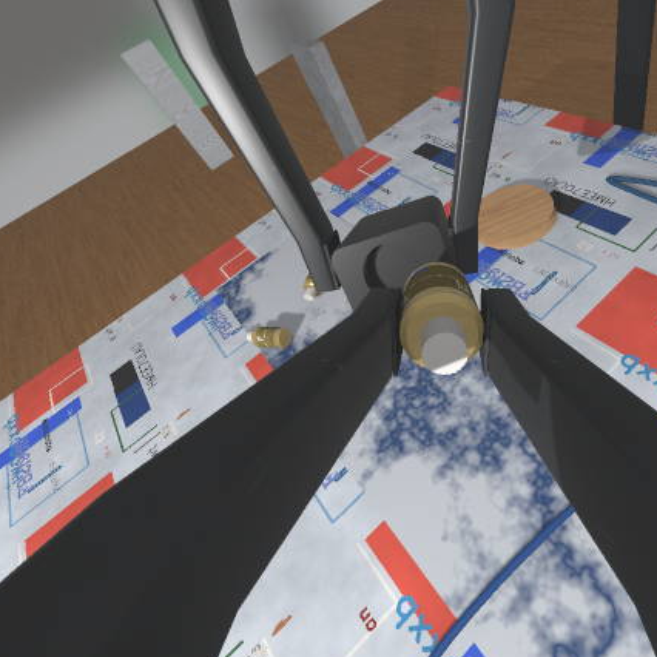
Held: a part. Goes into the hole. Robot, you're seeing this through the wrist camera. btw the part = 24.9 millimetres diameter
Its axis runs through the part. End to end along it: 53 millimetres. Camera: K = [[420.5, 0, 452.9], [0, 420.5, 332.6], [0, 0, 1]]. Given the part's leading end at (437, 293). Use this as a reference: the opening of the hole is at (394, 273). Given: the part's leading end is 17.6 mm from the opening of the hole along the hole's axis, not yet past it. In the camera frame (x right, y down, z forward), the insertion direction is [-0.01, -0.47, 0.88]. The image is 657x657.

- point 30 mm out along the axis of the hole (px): (385, 302)
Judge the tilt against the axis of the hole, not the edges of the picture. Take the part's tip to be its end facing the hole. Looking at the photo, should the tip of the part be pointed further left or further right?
It should be pointed further right.
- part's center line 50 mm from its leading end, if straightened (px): (432, 363)
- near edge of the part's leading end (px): (442, 266)
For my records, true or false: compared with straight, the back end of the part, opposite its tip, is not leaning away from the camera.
True
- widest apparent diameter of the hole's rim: 64 px
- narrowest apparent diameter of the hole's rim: 58 px
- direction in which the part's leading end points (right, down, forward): [-0.07, -0.39, 0.92]
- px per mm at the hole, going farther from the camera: 2.3
